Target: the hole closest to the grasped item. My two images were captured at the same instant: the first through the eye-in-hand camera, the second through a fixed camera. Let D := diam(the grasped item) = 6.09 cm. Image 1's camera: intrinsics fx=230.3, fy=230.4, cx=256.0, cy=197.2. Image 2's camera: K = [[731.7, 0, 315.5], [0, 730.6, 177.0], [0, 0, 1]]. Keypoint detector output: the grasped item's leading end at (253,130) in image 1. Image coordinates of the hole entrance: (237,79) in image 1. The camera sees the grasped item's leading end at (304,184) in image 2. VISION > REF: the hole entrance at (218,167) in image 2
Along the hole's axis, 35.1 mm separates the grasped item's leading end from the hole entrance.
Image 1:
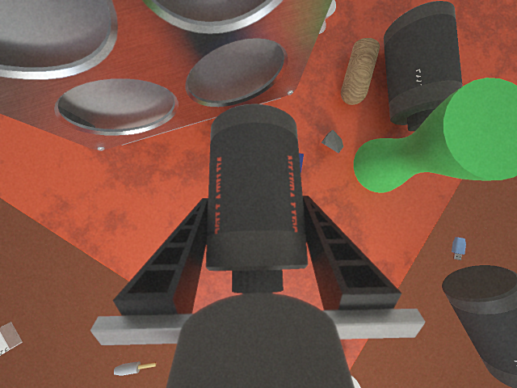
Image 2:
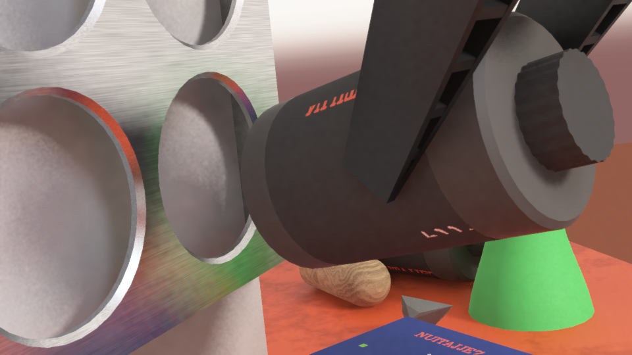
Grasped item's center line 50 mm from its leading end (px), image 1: (255,197)
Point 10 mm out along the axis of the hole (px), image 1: (242,92)
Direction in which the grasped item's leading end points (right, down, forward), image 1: [-0.02, -0.96, 0.28]
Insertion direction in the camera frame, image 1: [-0.30, -0.95, 0.04]
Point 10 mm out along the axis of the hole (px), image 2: (241,167)
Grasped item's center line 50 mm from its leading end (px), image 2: (412,154)
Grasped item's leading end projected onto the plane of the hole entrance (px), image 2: (222,186)
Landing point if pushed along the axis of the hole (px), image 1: (239,84)
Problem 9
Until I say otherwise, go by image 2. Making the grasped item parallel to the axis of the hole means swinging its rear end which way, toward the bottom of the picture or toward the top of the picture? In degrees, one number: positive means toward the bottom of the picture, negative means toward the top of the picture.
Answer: +10.6
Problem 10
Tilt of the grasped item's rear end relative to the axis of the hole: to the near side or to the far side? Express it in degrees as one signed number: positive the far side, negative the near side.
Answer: -18.8
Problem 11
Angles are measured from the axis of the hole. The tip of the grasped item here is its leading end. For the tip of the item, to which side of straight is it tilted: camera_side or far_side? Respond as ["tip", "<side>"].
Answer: ["tip", "far_side"]
